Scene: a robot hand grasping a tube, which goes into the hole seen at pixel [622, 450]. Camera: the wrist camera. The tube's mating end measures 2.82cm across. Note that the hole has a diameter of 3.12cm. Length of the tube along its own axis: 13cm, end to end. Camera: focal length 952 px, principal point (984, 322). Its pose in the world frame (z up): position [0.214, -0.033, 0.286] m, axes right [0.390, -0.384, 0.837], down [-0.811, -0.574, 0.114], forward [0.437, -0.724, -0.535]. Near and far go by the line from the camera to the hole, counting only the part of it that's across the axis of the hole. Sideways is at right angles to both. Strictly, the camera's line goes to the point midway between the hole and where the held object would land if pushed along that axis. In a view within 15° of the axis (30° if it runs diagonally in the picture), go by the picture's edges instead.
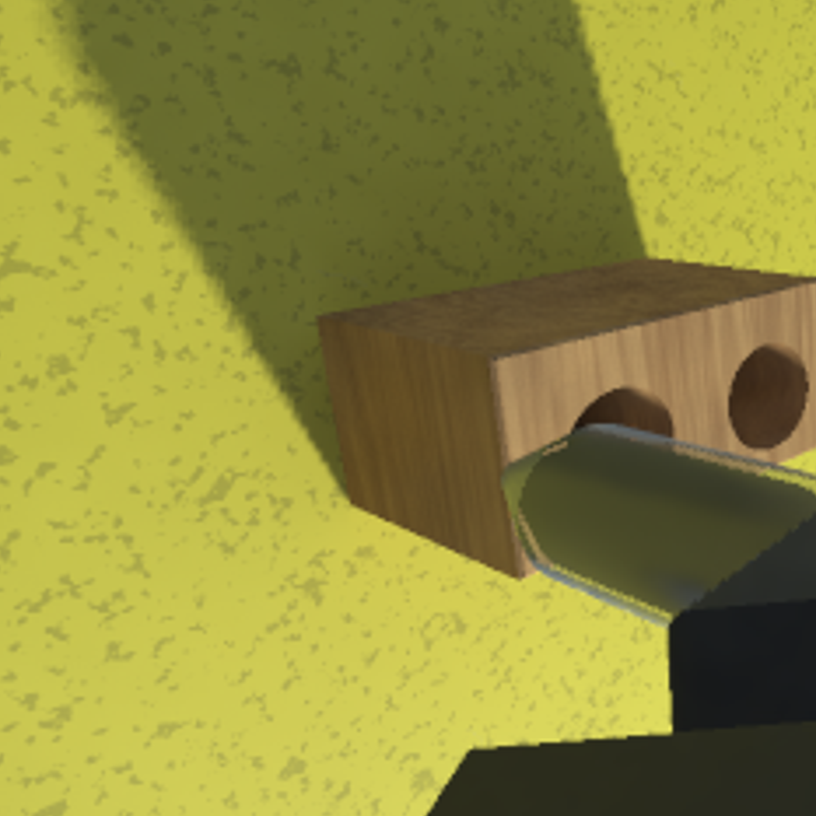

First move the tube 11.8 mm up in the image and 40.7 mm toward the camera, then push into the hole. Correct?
No. That move goes the wrong way. Tilt the tube's tail end 3 degrees away from the camera, pivoting on its tip. Shift the tube 11.8 mm up in the image and 40.7 mm away from the camera. Then guide it straight in.
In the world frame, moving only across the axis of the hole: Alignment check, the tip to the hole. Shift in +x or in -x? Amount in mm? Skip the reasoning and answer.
+x, 20.8 mm
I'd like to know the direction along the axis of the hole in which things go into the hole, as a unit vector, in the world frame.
[0.00, 0.00, -1.00]
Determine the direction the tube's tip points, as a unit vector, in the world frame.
[0.01, -0.06, -1.00]
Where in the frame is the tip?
(519, 477)
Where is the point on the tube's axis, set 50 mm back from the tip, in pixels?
(683, 532)
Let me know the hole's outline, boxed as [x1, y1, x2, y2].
[564, 387, 674, 513]
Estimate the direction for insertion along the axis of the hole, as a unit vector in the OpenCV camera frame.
[-0.84, -0.11, 0.53]
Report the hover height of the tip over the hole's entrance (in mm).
25.4 mm
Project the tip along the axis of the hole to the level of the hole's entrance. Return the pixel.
(448, 452)
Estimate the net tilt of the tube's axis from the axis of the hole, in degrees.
3 degrees
